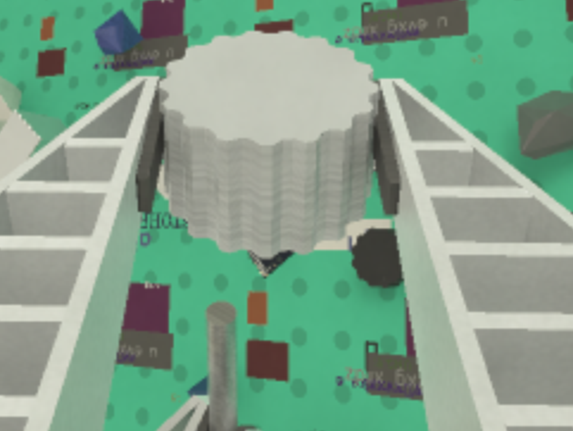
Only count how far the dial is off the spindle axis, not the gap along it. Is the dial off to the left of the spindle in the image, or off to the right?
It's off to the right.
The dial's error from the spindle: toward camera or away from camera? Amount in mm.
Toward camera, 0.8 mm.
